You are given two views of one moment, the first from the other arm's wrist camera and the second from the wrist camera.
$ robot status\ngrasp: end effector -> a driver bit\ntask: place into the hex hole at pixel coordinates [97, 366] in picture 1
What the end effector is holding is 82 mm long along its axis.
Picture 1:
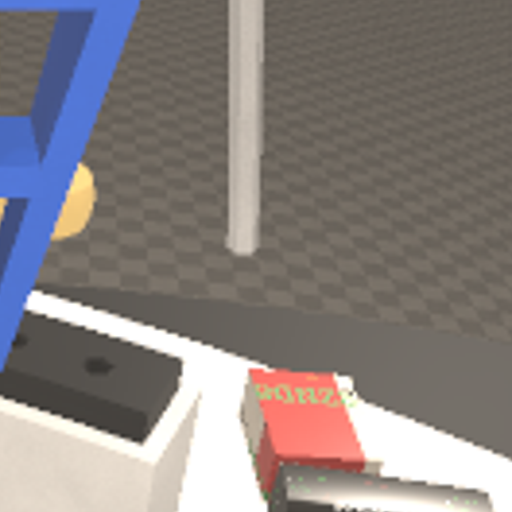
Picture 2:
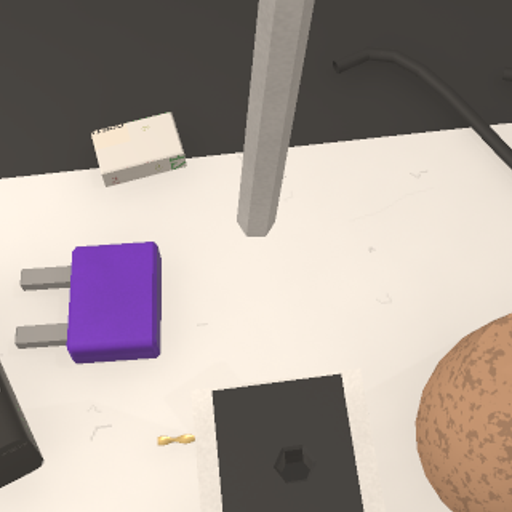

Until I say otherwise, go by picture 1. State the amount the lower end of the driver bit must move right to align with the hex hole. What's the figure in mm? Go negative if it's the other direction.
-29.4
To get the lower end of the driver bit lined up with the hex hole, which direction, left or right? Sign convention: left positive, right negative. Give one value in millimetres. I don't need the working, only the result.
29.4
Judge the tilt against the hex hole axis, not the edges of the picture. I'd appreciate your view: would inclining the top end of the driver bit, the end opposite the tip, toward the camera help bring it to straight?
No
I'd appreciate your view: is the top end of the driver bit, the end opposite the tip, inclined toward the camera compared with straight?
Yes
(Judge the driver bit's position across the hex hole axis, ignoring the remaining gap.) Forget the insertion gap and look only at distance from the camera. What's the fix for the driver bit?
Move it away from the camera.
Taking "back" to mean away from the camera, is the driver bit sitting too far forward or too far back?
too far forward
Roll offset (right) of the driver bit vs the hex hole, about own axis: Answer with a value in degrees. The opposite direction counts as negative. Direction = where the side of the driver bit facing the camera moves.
-6
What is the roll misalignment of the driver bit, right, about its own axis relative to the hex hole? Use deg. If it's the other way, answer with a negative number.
-6
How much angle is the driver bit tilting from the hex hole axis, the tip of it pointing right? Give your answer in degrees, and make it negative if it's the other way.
8
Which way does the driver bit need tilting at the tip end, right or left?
Left
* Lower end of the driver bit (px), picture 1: (242, 248)
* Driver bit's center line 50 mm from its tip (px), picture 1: (246, 47)
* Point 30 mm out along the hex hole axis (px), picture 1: (110, 264)
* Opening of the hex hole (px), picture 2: (295, 464)
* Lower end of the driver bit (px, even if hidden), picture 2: (255, 222)
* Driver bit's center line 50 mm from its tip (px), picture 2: (279, 50)
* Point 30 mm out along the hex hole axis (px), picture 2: (290, 406)
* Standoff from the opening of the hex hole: 43.5 mm
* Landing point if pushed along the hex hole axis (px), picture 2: (268, 332)
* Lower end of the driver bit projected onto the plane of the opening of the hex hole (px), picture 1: (211, 399)
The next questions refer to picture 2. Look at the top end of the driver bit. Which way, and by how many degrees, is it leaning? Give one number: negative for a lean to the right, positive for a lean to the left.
-7°
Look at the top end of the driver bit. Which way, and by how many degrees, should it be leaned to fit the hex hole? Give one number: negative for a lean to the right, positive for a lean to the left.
+7°
